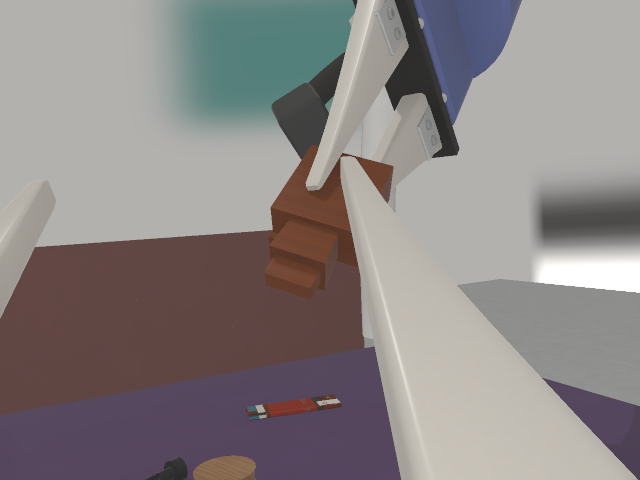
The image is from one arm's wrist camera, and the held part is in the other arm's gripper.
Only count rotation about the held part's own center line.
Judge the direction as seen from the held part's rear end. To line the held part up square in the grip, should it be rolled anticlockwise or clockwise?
Clockwise

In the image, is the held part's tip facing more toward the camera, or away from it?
Toward

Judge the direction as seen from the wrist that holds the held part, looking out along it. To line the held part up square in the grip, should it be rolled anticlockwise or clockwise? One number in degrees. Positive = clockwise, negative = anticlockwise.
25
